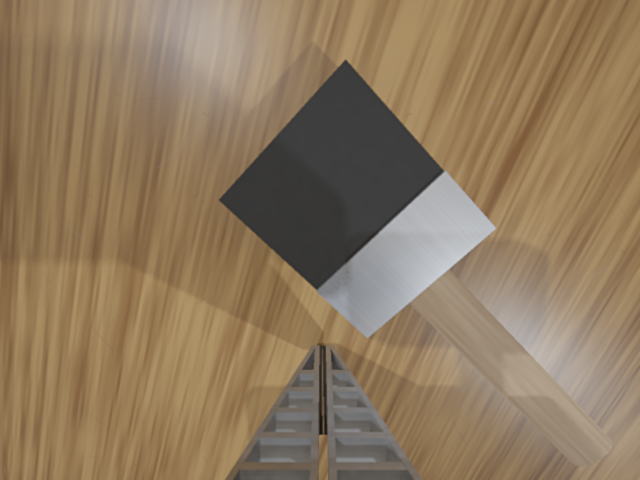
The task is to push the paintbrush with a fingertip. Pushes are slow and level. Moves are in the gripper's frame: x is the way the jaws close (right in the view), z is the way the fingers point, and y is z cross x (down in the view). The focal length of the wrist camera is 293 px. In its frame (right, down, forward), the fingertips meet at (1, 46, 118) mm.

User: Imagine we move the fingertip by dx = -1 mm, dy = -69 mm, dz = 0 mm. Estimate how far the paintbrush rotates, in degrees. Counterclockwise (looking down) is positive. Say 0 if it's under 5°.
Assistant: -18
